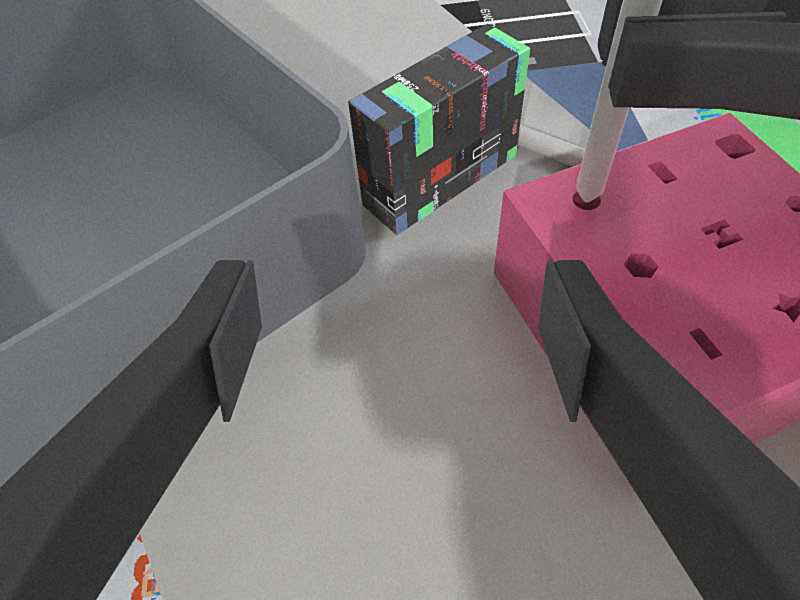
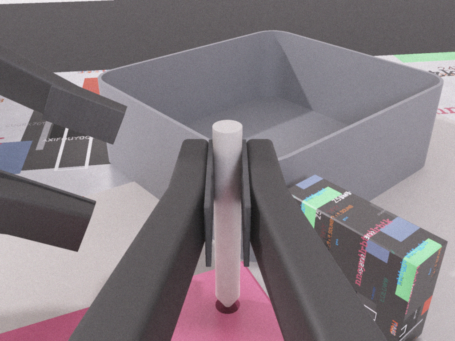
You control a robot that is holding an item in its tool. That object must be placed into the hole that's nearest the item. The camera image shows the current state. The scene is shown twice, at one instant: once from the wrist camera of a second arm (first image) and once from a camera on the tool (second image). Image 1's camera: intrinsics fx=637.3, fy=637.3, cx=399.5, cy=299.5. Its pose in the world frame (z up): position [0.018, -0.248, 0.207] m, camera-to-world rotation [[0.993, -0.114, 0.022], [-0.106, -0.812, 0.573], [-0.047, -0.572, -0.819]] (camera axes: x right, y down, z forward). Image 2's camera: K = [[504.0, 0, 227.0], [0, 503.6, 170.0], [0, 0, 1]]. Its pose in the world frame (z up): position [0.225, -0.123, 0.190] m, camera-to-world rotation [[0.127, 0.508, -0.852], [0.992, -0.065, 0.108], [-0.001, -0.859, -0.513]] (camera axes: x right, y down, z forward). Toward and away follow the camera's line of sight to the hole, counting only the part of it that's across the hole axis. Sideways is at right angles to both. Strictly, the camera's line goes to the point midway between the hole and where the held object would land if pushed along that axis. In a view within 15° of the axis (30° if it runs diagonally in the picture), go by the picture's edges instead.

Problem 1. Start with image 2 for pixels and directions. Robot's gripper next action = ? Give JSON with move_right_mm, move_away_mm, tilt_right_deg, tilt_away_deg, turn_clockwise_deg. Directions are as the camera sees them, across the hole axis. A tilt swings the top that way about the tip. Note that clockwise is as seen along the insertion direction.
{"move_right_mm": -0.1, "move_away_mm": 0.0, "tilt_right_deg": 0, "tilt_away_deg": 0, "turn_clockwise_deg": 0}
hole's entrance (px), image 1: (586, 199)
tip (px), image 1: (586, 199)
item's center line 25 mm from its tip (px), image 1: (602, 141)
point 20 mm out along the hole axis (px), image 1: (599, 154)
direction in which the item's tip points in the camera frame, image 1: [0.04, 0.57, 0.82]
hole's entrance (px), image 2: (227, 304)
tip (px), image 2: (227, 304)
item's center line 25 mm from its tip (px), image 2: (227, 253)
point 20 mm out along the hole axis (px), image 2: (227, 264)
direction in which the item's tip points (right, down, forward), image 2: [0.00, 0.86, 0.52]
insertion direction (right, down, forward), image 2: [0.00, 0.86, 0.51]
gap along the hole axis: 0 mm
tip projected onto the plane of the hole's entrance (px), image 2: (227, 304)
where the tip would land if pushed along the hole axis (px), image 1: (586, 199)
